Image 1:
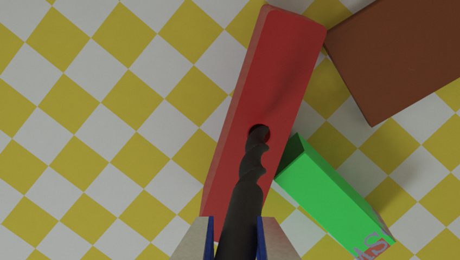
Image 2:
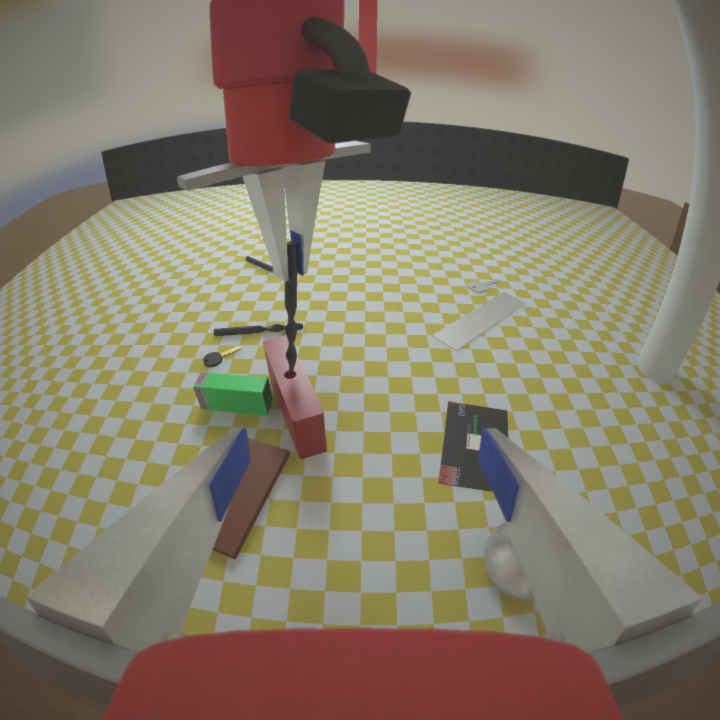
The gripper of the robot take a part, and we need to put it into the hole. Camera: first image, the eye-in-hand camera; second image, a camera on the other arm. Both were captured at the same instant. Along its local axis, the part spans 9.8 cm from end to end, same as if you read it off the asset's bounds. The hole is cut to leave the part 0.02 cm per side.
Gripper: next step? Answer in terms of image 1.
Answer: Tilt the part's back end 6 degrees right, pivoting on its leading end. Shift the part 3.0 mm away from the camera. Then push it straight in.
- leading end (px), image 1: [260, 133]
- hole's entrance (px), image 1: [259, 134]
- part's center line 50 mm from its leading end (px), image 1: [249, 187]
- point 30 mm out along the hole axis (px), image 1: [263, 162]
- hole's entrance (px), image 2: [290, 374]
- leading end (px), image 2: [291, 368]
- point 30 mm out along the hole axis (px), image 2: [285, 343]
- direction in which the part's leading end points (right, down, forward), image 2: [-0.09, 0.80, 0.59]
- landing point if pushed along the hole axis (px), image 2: [292, 376]
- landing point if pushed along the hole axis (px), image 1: [259, 127]
